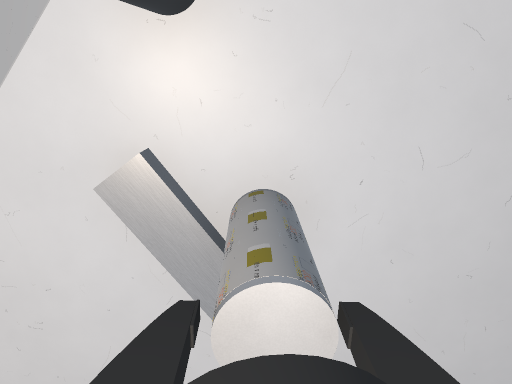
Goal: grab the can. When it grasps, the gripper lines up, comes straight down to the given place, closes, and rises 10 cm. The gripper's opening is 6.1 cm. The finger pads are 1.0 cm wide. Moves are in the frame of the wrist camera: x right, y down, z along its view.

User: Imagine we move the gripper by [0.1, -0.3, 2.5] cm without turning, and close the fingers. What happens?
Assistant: It's held firmly, and lifts cleanly.
